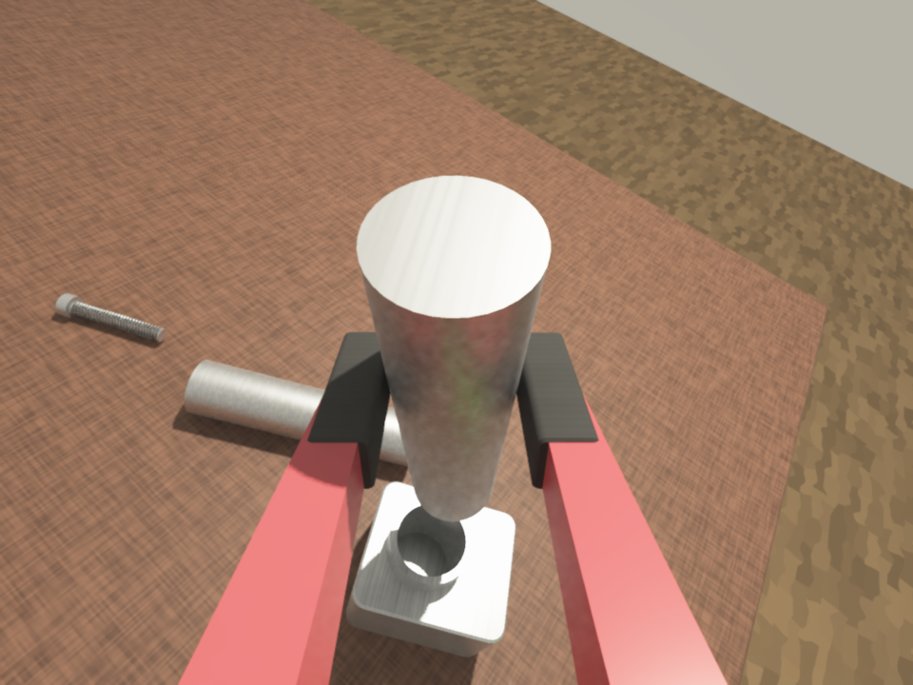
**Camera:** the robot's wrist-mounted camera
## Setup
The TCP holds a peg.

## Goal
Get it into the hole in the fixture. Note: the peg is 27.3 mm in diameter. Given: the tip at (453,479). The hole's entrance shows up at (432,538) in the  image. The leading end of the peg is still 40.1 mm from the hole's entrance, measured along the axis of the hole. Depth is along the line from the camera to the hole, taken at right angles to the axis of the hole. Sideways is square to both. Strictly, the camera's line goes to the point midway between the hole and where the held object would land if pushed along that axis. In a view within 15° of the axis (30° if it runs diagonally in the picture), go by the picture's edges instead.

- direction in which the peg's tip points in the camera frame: [-0.01, 0.54, 0.84]
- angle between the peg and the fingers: 65°
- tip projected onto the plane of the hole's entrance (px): (430,521)
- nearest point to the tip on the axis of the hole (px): (456,498)

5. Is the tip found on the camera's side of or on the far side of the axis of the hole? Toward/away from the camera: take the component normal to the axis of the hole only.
far side

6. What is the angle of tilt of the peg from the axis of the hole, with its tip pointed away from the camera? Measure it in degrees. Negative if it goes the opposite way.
13

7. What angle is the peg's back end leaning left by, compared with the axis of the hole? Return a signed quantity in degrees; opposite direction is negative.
8

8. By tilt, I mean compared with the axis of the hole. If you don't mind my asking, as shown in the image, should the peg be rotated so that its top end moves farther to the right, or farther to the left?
Its top end should move 8° farther to the right.
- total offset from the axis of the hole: 7 mm
